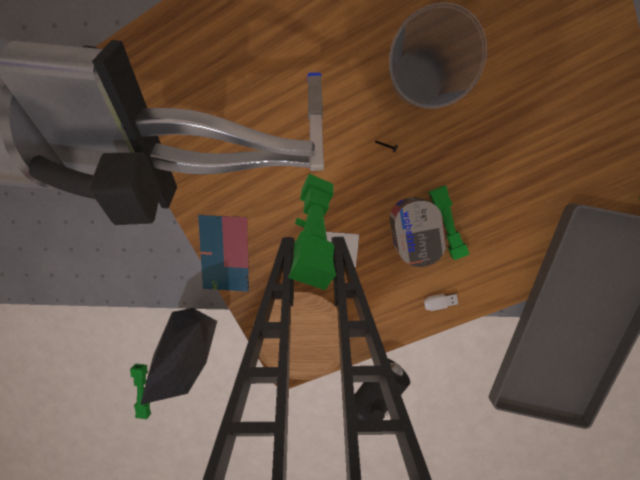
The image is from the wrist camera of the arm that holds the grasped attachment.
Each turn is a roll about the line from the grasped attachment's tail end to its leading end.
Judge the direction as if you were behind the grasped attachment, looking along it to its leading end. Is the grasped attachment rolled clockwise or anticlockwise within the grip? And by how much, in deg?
24.7° clockwise

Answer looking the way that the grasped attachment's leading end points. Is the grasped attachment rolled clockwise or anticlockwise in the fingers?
clockwise
